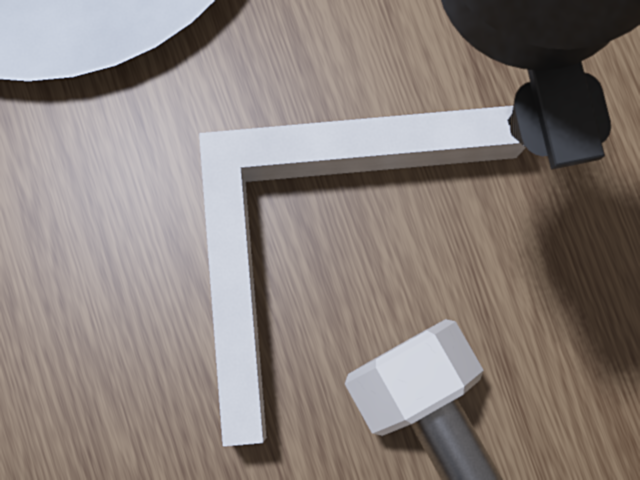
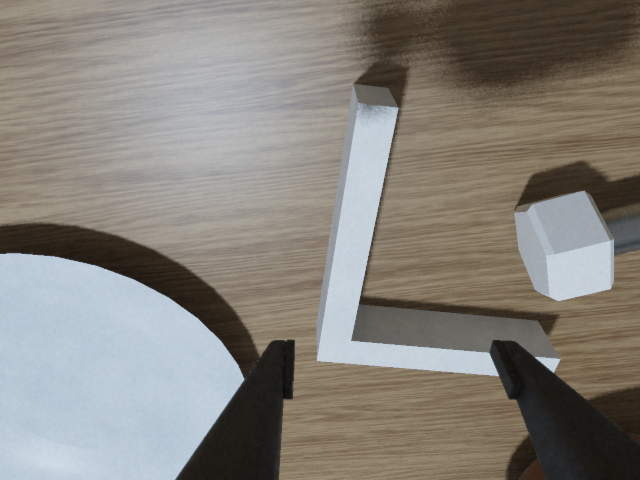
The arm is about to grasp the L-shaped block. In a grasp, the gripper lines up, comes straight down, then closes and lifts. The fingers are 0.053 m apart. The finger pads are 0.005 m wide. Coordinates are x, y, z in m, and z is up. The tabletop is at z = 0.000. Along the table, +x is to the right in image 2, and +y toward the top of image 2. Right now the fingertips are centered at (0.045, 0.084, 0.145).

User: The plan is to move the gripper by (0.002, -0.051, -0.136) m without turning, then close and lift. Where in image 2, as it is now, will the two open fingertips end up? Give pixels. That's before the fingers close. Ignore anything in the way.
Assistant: (309, 245) and (404, 245)

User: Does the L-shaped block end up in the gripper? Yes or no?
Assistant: Yes
